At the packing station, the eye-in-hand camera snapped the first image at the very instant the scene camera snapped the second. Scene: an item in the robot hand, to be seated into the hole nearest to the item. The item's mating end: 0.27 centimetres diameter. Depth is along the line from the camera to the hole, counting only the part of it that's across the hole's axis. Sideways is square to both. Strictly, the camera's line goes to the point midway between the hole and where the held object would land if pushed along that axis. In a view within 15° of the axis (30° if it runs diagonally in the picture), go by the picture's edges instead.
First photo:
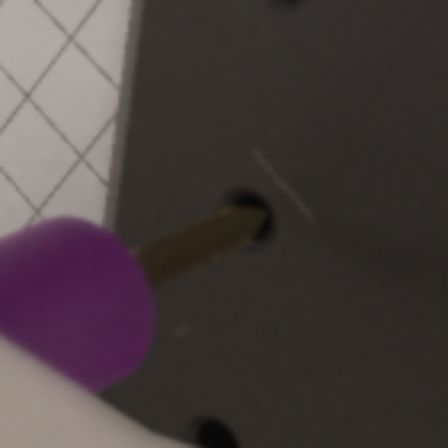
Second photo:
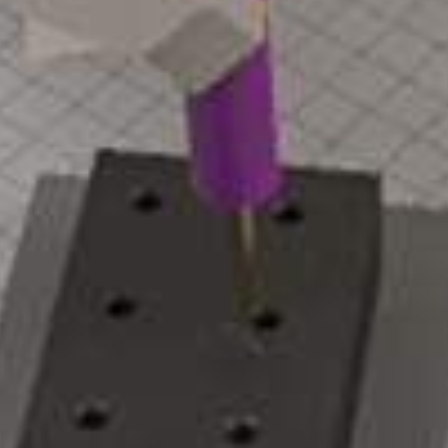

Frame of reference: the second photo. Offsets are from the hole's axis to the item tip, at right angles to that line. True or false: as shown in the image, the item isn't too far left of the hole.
False
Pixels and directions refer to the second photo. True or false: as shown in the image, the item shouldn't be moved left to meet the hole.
True
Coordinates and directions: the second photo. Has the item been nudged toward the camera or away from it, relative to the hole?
Toward it
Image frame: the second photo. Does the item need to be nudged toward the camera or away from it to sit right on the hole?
Away from it
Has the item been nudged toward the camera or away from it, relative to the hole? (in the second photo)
Toward it
